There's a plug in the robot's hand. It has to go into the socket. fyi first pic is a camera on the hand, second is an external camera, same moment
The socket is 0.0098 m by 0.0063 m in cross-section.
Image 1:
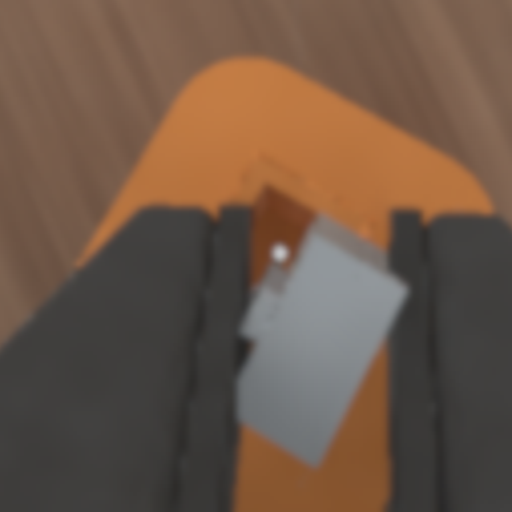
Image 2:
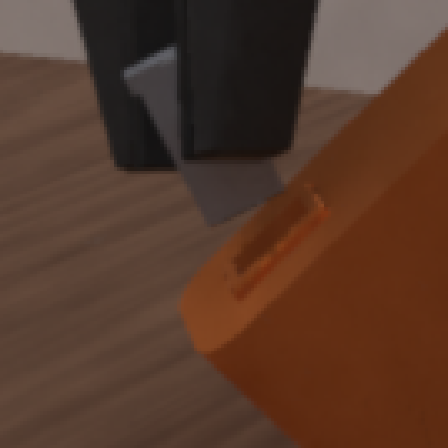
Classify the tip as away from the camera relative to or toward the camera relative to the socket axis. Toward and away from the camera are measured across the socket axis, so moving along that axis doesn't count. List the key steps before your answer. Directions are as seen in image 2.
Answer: Tip at (246, 206), socket at (269, 236)
Gap along the axis ≈ 2.8 mm
Pushed straight in, it lands at (264, 224)
Its miss has a component of 11.9 px away from the camera
Scale that way ≈ 2.85 px/mm
Offset = 11.9 / 2.85 = 4.2 mm
Answer: Away

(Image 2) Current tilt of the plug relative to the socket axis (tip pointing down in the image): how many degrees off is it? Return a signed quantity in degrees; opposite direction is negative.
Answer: 19

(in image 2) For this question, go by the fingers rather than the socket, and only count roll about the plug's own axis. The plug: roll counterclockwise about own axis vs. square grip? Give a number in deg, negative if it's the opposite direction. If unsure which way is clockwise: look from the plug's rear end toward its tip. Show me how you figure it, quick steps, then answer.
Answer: Across its tip, its midline runs from (208, 225) to (284, 187)
Square in the fingers, that would run from (213, 227) to (278, 186)
So it's rolled about 28° clockwise
Answer: -28

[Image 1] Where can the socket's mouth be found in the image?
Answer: (269, 268)

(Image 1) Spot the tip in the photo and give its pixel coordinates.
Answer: (322, 295)

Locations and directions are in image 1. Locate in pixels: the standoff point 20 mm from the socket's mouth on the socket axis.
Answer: (268, 196)

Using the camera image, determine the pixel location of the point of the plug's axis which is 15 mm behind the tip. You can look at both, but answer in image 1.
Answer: (317, 338)

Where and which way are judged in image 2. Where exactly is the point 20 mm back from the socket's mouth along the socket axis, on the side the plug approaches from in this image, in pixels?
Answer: (134, 104)

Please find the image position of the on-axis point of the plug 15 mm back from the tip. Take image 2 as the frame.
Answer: (182, 79)

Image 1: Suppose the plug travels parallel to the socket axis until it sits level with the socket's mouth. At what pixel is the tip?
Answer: (321, 303)
